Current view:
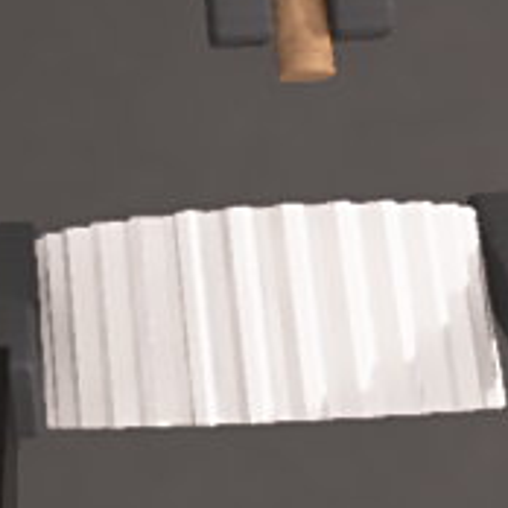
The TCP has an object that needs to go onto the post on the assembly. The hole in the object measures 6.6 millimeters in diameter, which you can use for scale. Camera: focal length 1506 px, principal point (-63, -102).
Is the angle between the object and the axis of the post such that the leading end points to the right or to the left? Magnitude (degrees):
0°
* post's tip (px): (306, 76)
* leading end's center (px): (249, 229)
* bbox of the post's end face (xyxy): [278, 71, 334, 82]
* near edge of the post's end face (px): (306, 71)
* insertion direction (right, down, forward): [-0.05, -0.95, 0.31]
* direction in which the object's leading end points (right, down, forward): [-0.05, -0.95, 0.31]
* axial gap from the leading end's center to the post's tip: 16 mm
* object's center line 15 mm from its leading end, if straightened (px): (266, 377)
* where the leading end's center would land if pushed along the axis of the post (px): (233, 82)
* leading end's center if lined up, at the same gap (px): (325, 225)
